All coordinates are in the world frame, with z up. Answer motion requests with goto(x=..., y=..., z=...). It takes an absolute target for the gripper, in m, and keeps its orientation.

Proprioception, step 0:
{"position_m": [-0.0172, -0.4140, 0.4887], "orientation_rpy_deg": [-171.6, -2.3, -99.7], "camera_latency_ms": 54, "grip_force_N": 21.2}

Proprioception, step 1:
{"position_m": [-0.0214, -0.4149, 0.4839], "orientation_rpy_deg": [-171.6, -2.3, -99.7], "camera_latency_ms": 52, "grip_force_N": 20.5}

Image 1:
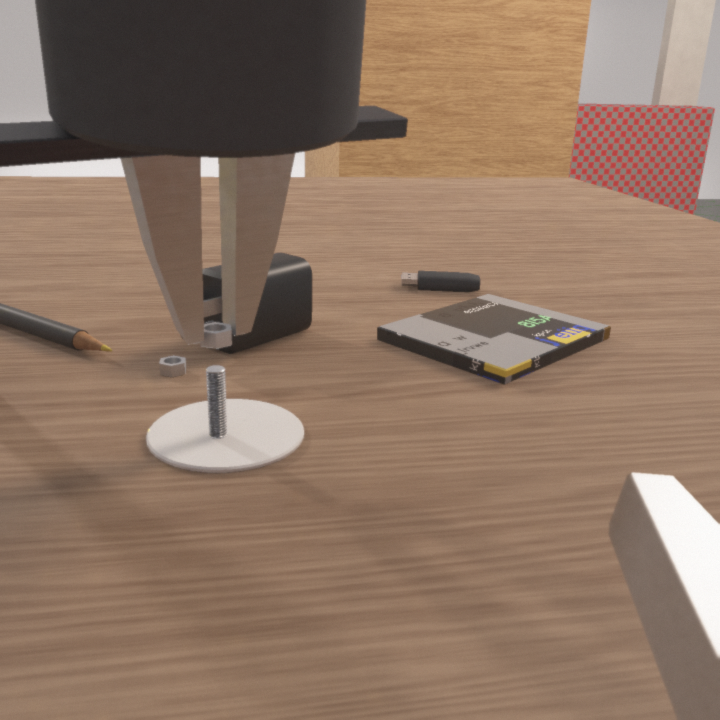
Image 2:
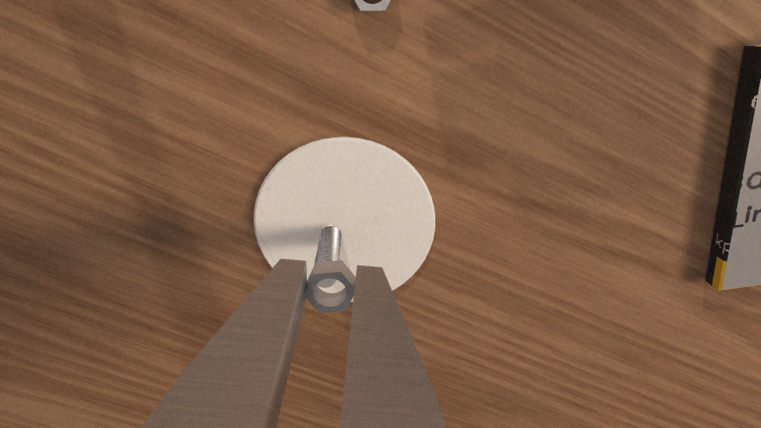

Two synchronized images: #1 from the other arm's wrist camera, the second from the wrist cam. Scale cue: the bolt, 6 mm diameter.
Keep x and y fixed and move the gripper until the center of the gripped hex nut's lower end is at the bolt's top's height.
goto(x=-0.0214, y=-0.4149, z=0.4770)
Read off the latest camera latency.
52 ms
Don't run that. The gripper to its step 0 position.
goto(x=-0.0172, y=-0.4140, z=0.4887)
